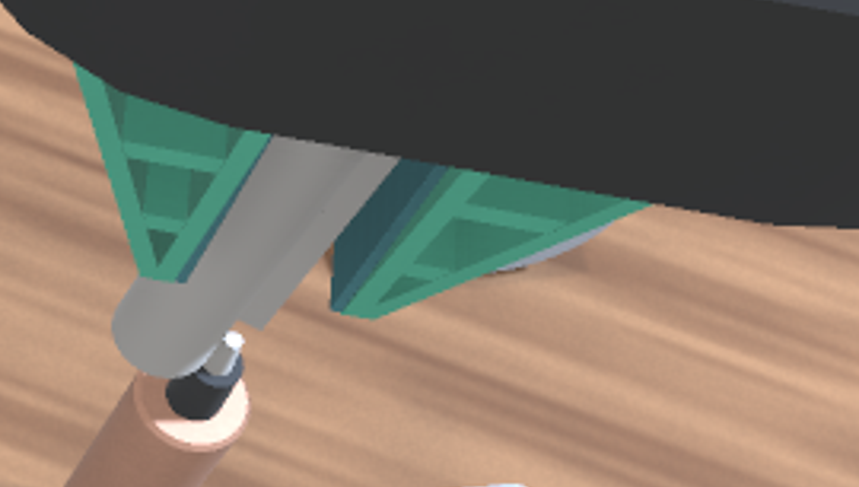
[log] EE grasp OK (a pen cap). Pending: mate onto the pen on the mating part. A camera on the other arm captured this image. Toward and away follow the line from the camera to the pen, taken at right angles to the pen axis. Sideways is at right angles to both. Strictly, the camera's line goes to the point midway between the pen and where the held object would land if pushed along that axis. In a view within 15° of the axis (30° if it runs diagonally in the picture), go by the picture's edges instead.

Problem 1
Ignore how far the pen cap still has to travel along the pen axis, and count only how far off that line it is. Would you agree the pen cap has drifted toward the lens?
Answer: Yes
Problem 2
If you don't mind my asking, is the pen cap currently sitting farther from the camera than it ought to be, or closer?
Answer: closer
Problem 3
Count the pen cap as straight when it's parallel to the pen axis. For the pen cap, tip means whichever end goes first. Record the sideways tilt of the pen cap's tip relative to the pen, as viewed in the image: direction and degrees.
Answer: Left, 1.7°
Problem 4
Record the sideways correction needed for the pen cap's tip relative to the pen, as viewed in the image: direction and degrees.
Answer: Right, 1.7°
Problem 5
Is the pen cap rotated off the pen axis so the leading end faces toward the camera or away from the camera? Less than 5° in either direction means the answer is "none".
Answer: none
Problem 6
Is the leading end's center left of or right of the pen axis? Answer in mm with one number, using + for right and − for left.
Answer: -6.4
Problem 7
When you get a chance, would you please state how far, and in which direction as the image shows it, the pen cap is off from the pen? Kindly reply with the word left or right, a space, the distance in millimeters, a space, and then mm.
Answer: left 6.4 mm
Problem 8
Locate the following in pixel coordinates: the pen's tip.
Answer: (233,340)
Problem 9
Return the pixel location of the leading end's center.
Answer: (160,334)
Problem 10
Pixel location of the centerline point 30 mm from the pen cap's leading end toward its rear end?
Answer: (281,167)
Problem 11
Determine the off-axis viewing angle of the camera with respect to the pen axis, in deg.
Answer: 35.2°
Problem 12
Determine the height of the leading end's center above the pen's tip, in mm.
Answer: 1.7 mm
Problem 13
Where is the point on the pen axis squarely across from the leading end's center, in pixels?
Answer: (239,332)
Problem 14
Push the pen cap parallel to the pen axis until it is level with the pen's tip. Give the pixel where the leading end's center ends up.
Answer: (155,342)
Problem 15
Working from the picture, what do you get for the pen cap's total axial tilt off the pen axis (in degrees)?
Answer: 2.1°
